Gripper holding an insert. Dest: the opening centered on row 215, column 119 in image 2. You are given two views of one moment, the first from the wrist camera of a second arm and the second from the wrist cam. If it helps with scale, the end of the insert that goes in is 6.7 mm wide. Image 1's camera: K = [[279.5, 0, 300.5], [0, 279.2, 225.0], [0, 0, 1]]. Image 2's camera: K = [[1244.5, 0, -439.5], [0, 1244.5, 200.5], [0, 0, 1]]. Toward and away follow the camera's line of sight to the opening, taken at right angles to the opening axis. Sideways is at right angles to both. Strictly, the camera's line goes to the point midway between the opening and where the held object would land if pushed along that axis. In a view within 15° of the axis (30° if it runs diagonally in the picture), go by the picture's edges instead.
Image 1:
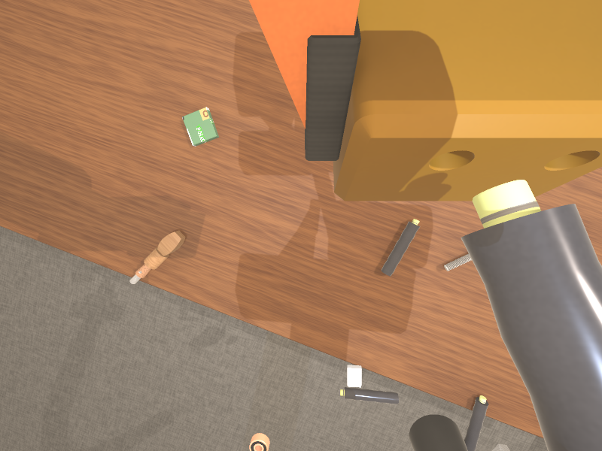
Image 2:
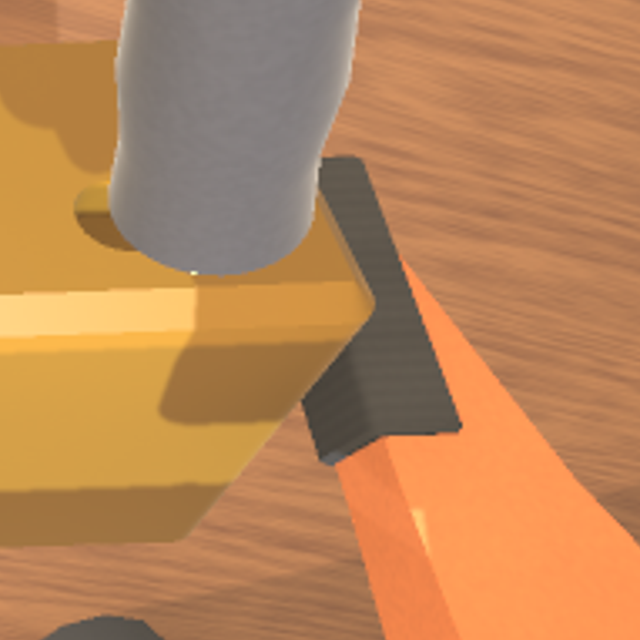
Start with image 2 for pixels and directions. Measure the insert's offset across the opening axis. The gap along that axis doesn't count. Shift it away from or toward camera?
Away
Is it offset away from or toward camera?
Toward
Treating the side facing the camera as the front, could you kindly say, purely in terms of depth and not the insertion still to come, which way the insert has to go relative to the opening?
Toward the back
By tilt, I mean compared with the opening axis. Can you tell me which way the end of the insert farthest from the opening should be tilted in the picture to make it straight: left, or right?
Right
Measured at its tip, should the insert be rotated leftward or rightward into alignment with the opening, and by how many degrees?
Leftward, 12°
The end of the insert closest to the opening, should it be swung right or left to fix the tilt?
It should be swung left.
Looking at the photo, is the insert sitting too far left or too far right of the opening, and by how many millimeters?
Too far right, 6 mm
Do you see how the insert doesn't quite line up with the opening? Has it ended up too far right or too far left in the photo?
It's ended up too far right.
